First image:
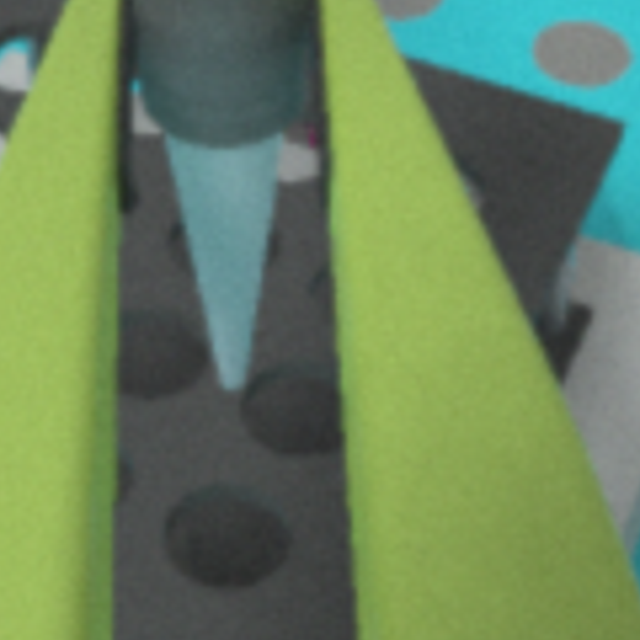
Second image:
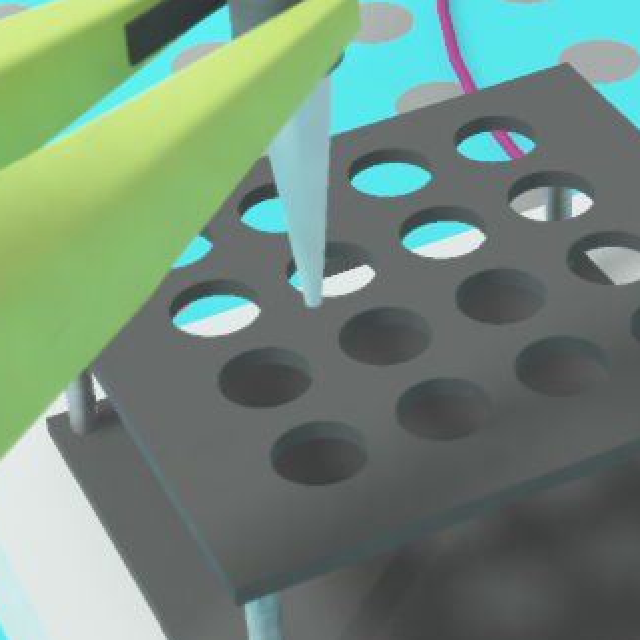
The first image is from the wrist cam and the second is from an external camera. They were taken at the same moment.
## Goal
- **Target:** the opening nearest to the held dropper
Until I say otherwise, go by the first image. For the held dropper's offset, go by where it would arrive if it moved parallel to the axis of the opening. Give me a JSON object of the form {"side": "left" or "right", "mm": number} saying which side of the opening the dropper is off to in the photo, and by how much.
{"side": "right", "mm": 1.2}
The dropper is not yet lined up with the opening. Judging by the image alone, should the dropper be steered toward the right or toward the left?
Toward the left
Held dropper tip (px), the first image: (232, 380)
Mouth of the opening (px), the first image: (227, 535)
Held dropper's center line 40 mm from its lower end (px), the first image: (223, 94)
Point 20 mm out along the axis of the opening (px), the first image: (222, 429)
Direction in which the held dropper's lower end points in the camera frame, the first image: [-0.03, 0.78, 0.63]
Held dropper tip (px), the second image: (313, 302)
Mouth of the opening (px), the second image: (320, 452)
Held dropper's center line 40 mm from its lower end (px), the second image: (290, 58)
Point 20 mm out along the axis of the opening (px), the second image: (309, 345)
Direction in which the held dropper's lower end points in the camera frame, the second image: [0.05, 0.84, 0.55]
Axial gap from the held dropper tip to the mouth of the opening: 27.9 mm
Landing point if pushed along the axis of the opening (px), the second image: (328, 454)
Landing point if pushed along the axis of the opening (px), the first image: (238, 531)
